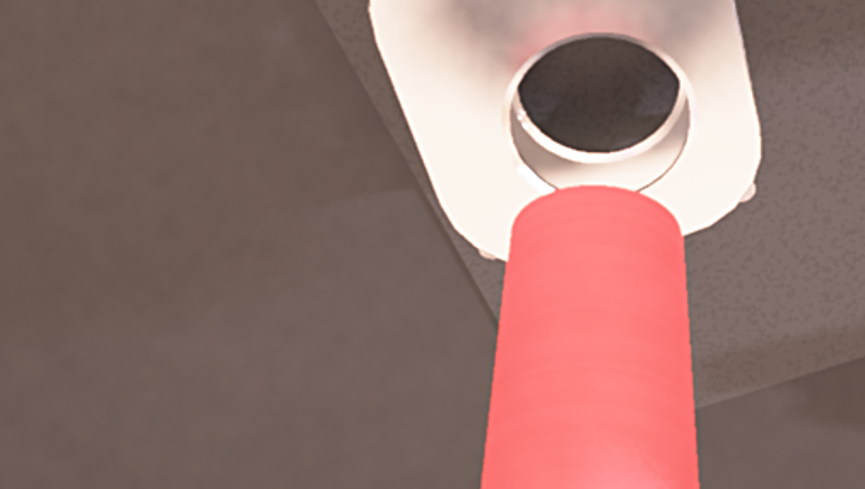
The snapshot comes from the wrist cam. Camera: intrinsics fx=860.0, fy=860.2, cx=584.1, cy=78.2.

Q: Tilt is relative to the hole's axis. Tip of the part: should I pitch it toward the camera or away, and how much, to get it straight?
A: Away, 20°
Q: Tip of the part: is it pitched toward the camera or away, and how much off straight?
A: Toward, 20°
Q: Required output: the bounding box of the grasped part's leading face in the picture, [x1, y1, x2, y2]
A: [510, 184, 681, 286]
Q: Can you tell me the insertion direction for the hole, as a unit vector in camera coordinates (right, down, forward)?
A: [0.00, -0.40, 0.92]
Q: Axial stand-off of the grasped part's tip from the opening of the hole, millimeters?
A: 23.4 mm
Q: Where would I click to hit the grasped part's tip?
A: [596, 238]
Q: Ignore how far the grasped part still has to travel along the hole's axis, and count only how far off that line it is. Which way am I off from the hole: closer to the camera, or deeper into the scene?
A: Deeper into the scene.
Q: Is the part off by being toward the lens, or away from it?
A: Away from the lens, 6.6 mm.
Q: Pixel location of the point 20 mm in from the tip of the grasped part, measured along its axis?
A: [592, 368]
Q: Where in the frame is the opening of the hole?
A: [600, 124]
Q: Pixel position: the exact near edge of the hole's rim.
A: [597, 39]
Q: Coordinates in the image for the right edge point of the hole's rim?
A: [691, 122]
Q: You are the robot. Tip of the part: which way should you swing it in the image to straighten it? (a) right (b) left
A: b
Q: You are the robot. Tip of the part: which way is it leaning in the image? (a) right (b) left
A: a
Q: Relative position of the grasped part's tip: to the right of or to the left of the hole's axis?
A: left
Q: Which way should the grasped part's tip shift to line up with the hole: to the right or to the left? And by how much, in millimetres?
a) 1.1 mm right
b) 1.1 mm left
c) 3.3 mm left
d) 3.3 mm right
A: a
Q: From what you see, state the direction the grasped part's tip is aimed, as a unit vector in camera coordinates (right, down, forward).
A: [0.03, -0.69, 0.72]
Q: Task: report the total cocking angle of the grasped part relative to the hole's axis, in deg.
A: 20°
